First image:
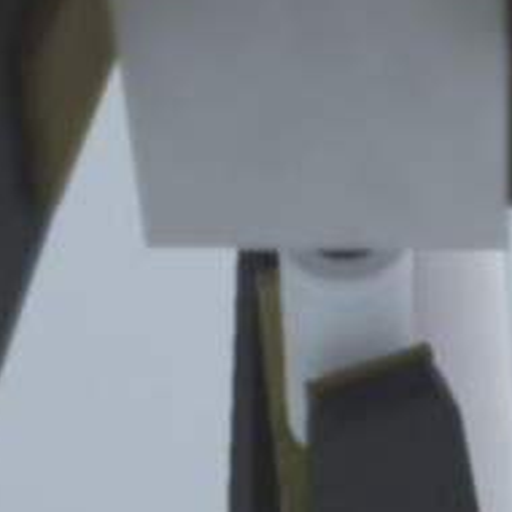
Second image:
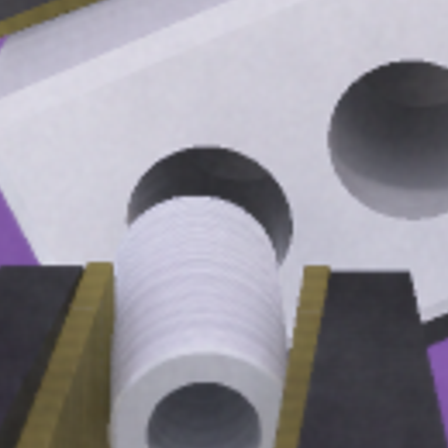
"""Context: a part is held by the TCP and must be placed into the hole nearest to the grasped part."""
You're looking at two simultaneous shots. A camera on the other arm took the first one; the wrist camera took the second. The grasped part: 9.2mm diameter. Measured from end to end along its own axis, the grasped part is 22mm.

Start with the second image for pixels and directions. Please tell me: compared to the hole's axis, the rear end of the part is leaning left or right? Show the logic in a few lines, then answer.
Leading end at (195, 272)
20 mm back along its center line: (203, 420)
If it were straight, that would be at (154, 421)
The difference has a component of 46.9 px right
At about 20.4 px/mm, that's 46.9 / 20.4 = 2.3 mm
Its rear end leans asin(2.3 / 20) = 7° that way, so its leading end points left
Final answer: right
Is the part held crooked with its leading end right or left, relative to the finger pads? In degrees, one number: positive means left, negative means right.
7
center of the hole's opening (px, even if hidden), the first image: (342, 147)
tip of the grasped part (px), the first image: (345, 227)
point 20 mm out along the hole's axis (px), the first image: (357, 353)
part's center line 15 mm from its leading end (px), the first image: (348, 358)
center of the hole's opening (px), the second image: (209, 224)
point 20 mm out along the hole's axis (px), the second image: (172, 359)
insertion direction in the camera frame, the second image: [0.00, -0.38, 0.93]
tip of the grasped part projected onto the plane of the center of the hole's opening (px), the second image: (207, 228)
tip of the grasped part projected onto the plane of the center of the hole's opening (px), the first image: (339, 149)
